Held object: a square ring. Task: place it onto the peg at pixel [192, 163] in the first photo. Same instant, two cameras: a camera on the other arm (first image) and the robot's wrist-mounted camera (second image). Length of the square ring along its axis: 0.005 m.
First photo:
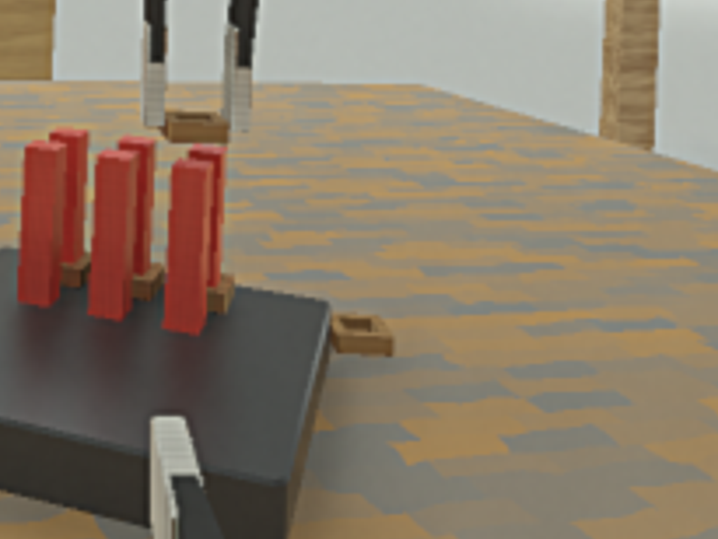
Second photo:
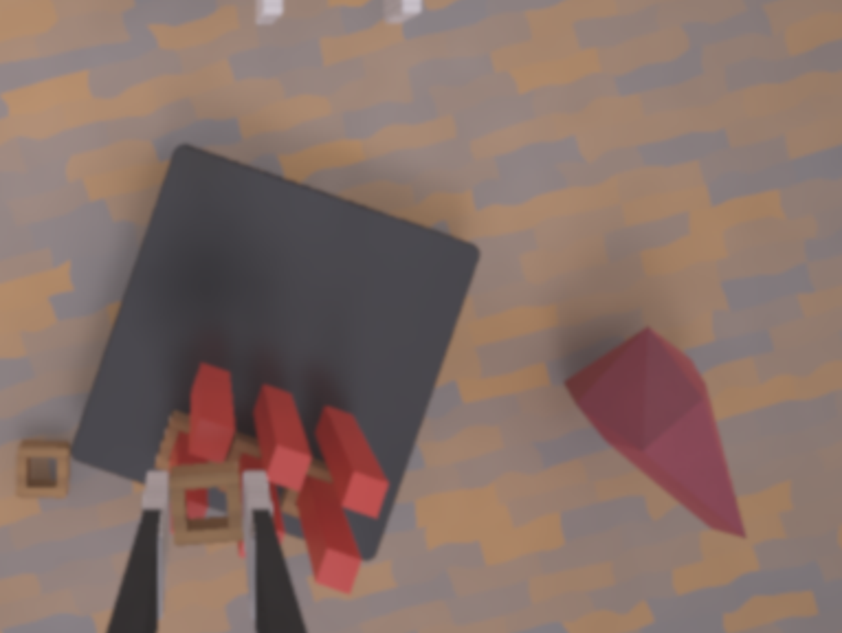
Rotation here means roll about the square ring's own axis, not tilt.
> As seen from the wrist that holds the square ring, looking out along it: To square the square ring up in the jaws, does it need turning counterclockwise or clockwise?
clockwise

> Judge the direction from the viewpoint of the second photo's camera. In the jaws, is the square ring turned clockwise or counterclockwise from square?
counterclockwise

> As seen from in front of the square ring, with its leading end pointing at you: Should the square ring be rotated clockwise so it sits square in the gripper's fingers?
no

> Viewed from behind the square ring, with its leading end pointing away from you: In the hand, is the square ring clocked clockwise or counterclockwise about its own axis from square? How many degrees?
4 deg counterclockwise
